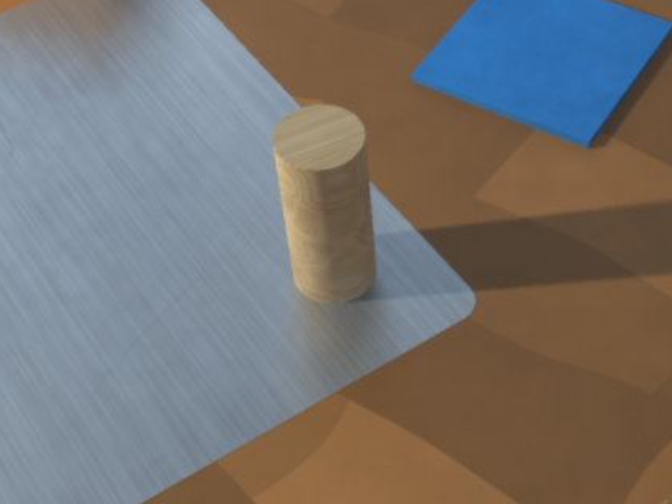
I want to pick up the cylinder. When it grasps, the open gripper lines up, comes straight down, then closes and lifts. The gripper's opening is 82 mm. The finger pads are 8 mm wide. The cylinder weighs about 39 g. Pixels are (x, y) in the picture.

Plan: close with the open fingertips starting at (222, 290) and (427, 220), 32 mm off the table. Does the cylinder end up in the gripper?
No
